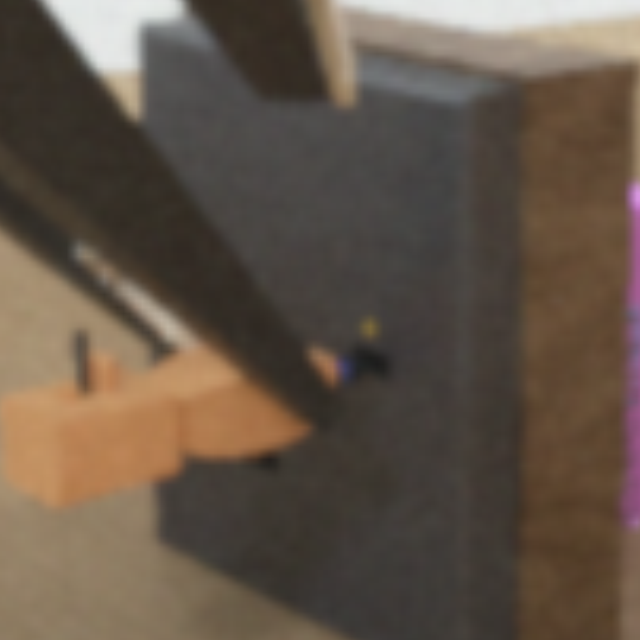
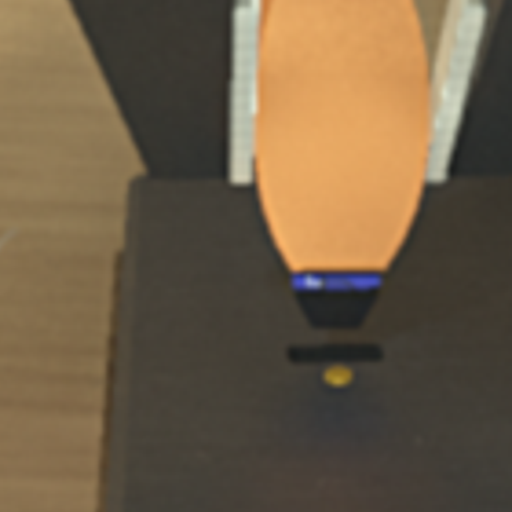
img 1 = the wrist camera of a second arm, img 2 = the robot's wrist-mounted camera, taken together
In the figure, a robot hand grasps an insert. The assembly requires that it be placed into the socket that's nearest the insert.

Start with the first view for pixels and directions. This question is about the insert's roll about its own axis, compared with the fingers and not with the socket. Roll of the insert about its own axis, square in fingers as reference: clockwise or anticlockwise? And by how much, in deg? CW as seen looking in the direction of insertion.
0°
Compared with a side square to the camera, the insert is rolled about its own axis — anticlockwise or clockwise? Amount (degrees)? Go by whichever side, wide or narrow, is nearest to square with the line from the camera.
Unclear from this view: probably between 64° clockwise and 17° clockwise. I'd look again from closer, or from another side.
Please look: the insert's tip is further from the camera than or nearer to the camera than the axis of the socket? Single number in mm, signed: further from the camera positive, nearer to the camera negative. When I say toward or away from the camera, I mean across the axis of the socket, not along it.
0
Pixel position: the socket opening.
(371,361)
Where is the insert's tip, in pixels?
(356,363)
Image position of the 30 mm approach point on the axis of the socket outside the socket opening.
(174,416)
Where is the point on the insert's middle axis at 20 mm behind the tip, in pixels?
(226,399)
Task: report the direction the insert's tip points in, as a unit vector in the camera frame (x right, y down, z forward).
[0.68, -0.17, 0.71]
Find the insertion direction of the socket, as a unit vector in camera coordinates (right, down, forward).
[0.68, -0.18, 0.71]
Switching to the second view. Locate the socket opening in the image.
(335,353)
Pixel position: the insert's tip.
(335,325)
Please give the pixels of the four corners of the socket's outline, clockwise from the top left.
(286,345), (381,343), (384,361), (288,363)
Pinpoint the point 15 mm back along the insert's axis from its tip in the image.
(337,144)
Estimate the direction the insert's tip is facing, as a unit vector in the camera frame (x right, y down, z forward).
[-0.01, 0.90, 0.43]
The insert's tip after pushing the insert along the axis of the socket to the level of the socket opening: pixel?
(335,355)
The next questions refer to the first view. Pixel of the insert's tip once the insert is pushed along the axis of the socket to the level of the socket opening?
(372,359)
